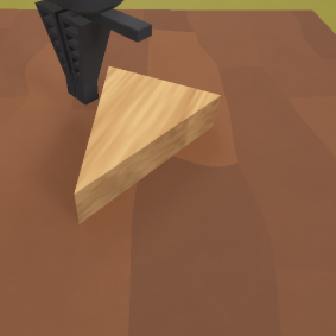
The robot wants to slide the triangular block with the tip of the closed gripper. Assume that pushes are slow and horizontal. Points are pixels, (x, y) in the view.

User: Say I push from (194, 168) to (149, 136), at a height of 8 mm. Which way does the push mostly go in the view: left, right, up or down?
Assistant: left

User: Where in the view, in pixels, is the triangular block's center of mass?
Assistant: (138, 123)

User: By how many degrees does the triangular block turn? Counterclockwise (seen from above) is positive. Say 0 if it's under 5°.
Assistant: 0
